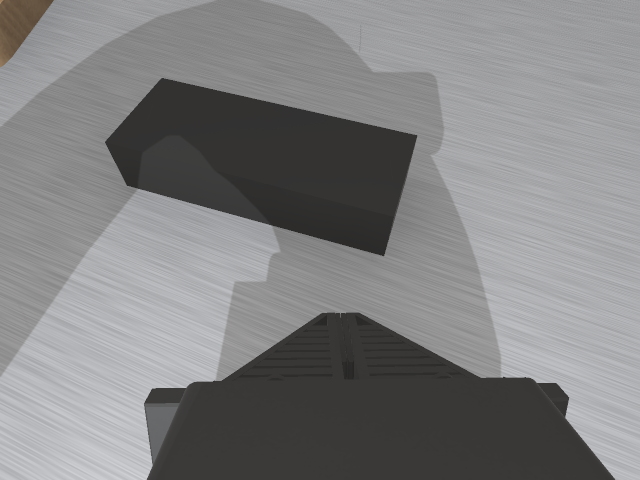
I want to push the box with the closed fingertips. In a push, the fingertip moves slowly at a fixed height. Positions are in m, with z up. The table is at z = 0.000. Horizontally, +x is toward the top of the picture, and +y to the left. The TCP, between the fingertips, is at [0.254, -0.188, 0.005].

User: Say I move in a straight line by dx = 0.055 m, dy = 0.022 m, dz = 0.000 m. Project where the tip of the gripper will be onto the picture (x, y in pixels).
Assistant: [281, 198]

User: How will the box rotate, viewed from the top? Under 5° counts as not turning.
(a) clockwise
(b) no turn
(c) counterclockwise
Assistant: c

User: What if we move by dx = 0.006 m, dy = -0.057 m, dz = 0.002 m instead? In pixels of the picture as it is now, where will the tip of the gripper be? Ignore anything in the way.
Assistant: [507, 307]

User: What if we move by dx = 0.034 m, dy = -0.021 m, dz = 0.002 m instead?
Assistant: [393, 238]

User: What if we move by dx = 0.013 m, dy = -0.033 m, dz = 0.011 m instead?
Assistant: [441, 276]
